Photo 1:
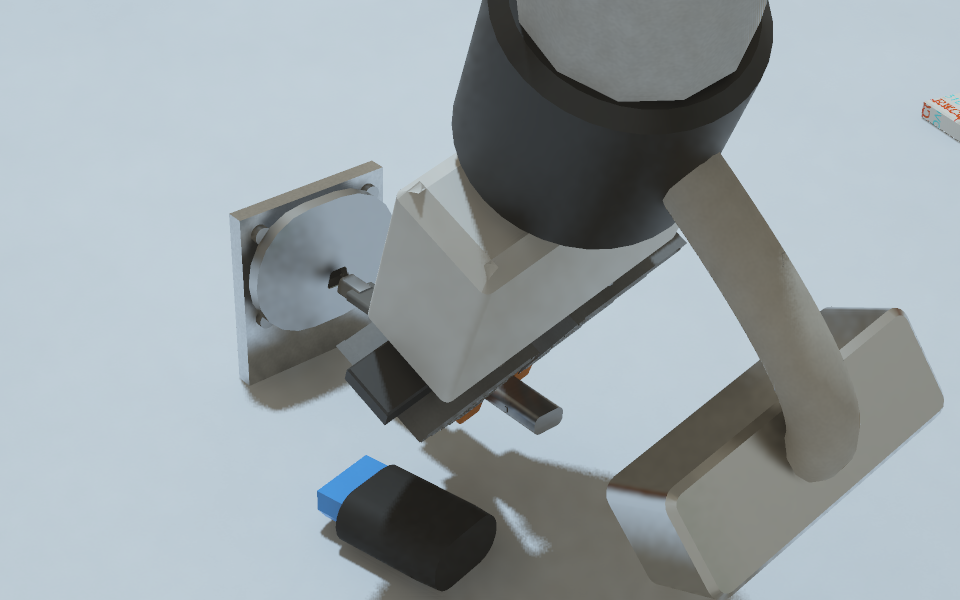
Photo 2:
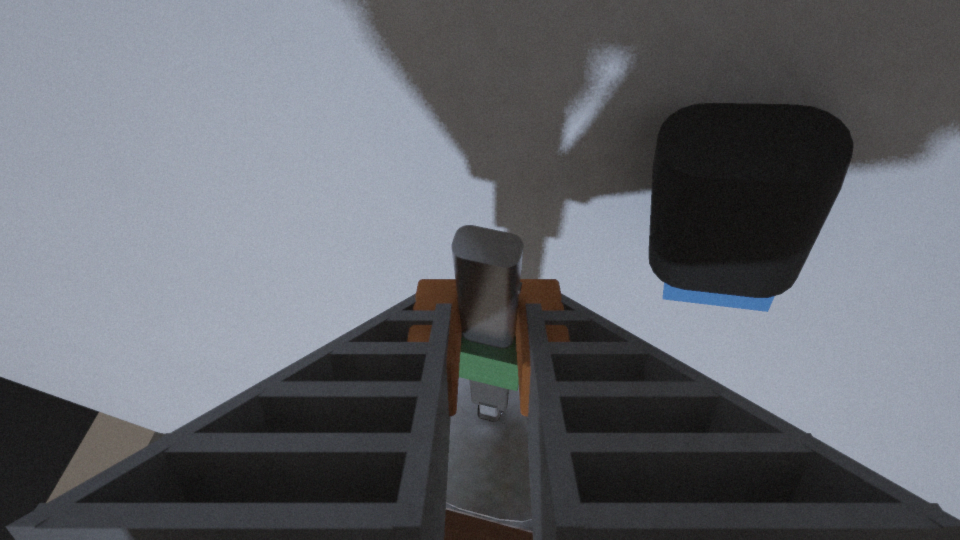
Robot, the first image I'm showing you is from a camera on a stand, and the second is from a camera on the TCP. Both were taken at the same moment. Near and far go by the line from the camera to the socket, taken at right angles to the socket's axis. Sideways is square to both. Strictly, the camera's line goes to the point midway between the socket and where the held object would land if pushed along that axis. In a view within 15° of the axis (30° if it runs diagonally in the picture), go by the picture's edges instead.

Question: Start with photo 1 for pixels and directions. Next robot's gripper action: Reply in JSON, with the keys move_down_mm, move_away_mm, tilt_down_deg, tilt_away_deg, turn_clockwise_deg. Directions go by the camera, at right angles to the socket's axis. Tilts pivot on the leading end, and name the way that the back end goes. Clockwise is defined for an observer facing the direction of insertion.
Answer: {"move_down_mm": 0.0, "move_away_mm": 0.2, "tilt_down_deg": 0, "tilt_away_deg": 0, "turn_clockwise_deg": 0}
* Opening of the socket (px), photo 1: (338, 277)
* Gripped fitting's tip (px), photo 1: (346, 282)
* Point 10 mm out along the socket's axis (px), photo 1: (360, 292)
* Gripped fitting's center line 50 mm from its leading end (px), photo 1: (464, 363)
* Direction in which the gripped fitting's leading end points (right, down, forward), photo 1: [-0.65, -0.43, 0.62]
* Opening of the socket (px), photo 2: (489, 410)
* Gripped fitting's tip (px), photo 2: (489, 407)
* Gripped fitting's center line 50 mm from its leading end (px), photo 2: (488, 334)
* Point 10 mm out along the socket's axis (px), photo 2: (489, 400)
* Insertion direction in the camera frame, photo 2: [0.00, 0.49, 0.87]
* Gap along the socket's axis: 3.6 mm
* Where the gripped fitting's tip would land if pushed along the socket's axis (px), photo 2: (489, 411)
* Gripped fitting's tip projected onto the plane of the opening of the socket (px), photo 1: (338, 276)

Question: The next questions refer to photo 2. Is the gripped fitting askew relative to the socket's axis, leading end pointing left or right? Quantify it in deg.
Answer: 0 deg
